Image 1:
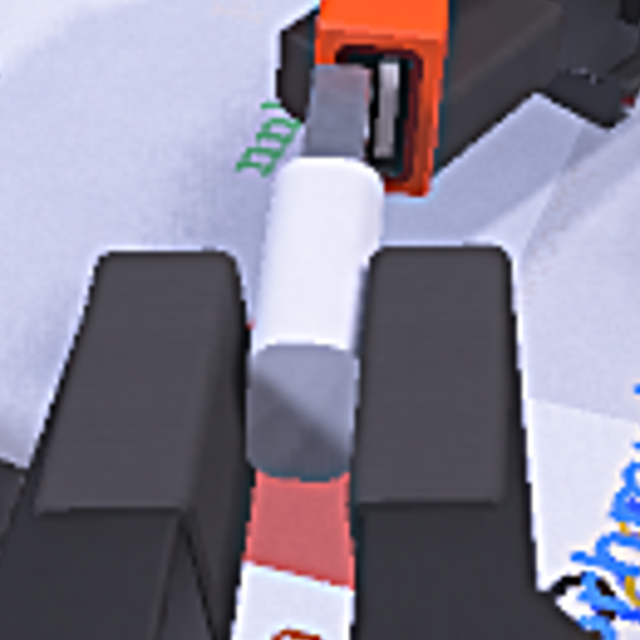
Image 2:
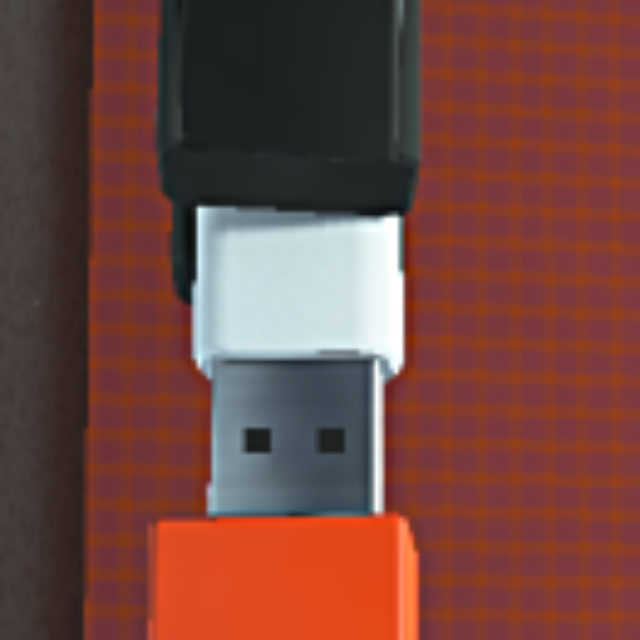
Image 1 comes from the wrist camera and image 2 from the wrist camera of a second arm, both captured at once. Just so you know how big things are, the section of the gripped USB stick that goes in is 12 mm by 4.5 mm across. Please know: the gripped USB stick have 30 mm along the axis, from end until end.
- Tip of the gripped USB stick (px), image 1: x=340, y=122
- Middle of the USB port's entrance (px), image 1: x=375, y=116
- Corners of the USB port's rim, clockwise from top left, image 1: x=346, y=51, x=413, y=57, x=402, y=177, x=338, y=171
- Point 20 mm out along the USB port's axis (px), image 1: x=356, y=294
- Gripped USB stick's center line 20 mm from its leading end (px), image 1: x=317, y=303
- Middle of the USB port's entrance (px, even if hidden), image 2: x=288, y=535
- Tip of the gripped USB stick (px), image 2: x=297, y=525
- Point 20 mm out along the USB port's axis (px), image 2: x=290, y=273
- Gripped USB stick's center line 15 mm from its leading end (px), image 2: x=298, y=331
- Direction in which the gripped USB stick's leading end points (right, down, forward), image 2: [0.03, 0.98, -0.20]
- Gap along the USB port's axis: 1.5 mm
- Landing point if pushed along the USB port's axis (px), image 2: x=297, y=545
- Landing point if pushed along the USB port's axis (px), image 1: x=341, y=110

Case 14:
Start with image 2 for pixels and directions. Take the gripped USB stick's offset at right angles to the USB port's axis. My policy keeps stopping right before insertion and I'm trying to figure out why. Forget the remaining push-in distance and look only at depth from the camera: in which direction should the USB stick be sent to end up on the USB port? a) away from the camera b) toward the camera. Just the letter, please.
b

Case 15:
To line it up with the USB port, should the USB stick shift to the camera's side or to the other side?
the camera's side

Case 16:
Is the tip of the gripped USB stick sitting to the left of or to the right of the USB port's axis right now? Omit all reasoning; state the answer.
Right

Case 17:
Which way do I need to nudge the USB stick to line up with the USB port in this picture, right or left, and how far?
Left, 0.7 mm

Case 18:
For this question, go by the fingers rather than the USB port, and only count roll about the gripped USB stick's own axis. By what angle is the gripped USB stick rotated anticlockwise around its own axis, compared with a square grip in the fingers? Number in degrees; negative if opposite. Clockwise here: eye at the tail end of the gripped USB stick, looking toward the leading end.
-8
